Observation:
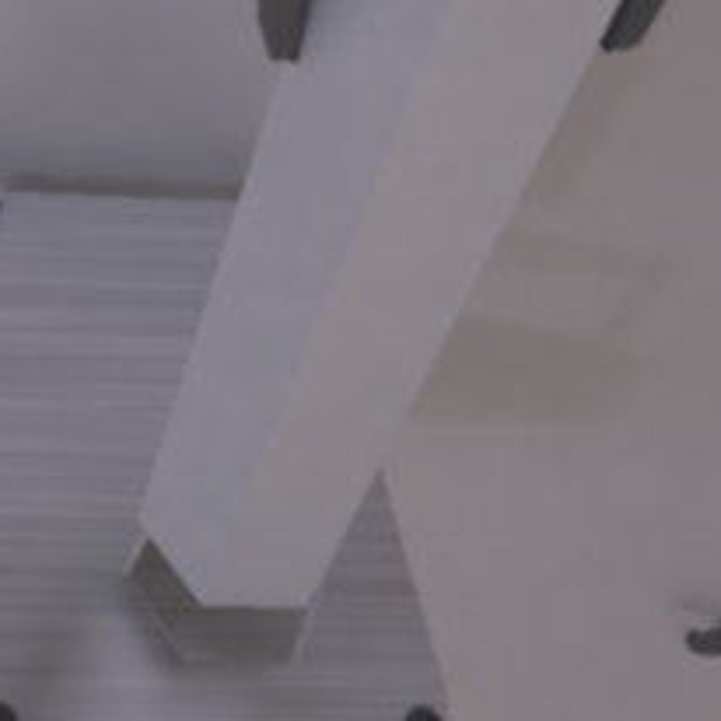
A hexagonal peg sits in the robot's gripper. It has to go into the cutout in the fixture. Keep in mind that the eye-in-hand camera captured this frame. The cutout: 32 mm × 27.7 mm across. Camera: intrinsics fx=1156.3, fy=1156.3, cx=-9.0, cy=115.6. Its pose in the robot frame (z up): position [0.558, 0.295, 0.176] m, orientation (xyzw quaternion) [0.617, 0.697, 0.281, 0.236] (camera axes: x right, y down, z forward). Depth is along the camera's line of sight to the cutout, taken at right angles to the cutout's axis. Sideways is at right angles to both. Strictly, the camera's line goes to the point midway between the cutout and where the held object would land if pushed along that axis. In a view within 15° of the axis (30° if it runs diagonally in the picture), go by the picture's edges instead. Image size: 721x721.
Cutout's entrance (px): (225, 573)
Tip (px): (236, 523)
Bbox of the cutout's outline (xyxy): [134, 494, 317, 660]
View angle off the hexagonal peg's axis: 37°
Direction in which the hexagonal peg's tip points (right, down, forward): [-0.11, 0.79, 0.61]
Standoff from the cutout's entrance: 12.9 mm
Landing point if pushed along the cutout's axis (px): (219, 561)
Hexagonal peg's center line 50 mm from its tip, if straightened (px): (320, 332)
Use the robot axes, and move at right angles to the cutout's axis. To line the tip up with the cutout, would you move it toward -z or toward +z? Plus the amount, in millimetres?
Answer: +z, 2.0 mm
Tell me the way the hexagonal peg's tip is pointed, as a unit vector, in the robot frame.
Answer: [1.00, 0.02, 0.09]
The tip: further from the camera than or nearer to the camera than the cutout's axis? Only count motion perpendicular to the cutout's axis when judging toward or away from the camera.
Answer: Further
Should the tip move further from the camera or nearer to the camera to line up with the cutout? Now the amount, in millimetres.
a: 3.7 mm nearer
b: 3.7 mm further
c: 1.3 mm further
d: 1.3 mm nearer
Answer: d
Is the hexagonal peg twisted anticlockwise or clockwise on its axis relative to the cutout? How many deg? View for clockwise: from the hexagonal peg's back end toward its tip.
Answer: 0°
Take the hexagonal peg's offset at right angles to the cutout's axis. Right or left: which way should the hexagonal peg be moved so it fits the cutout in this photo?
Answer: right
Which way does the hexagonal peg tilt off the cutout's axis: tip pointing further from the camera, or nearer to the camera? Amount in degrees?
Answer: Nearer, 5°
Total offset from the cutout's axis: 2.1 mm
